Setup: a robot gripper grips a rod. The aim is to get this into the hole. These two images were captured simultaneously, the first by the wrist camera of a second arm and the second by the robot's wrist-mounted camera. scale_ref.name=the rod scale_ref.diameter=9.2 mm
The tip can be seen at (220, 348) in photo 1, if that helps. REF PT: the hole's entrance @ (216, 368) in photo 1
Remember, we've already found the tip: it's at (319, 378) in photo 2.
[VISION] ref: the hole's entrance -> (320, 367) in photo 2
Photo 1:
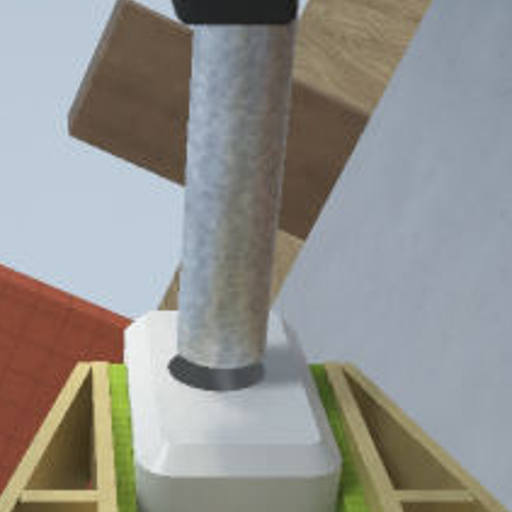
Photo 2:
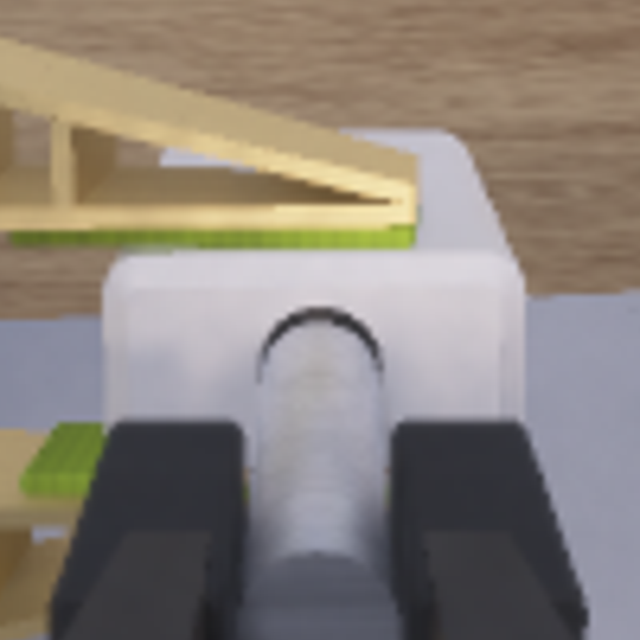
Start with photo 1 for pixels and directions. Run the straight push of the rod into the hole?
Yes. It's lined up and straight, so guide it straight in.

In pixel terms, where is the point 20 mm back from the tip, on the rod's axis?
(235, 158)

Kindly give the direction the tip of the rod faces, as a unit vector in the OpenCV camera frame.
[-0.01, 0.85, 0.52]

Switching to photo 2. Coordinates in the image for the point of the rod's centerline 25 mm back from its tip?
(318, 475)

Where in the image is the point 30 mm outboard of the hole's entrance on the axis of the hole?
(320, 481)

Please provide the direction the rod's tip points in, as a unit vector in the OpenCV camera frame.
[0.00, -0.27, 0.96]

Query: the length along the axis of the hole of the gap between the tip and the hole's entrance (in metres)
0.002

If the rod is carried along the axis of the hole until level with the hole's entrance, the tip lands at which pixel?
(319, 370)

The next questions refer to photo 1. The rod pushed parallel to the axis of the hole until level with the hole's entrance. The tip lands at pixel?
(219, 369)
